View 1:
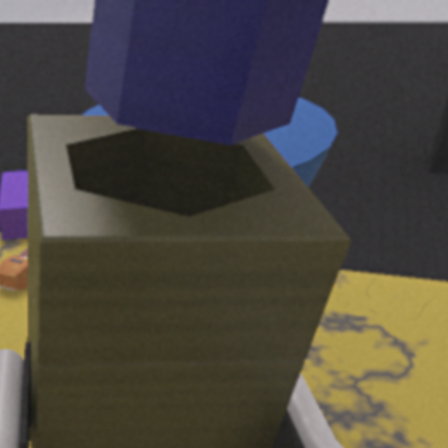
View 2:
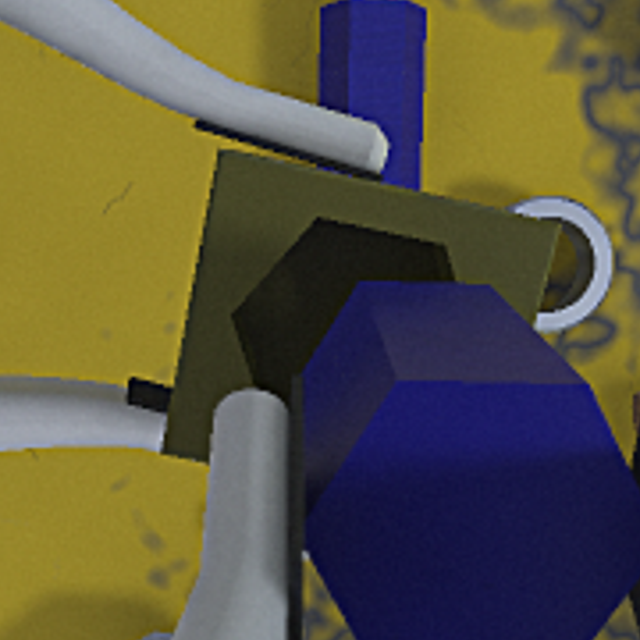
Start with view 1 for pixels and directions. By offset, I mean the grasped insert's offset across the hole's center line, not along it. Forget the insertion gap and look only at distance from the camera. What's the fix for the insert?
Move it toward the camera.
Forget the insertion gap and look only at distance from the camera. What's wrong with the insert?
Too far from the camera.
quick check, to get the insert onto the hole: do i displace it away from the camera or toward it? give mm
toward the camera, 6.7 mm
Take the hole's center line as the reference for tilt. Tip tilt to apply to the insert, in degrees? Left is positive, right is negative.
-3°
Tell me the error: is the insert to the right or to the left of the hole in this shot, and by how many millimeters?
To the right, 1.2 millimeters
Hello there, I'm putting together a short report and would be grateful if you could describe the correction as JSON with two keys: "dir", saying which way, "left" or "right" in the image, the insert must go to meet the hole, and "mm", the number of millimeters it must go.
{"dir": "left", "mm": 1.2}
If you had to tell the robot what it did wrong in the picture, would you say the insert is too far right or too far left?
I'd say it's too far right.
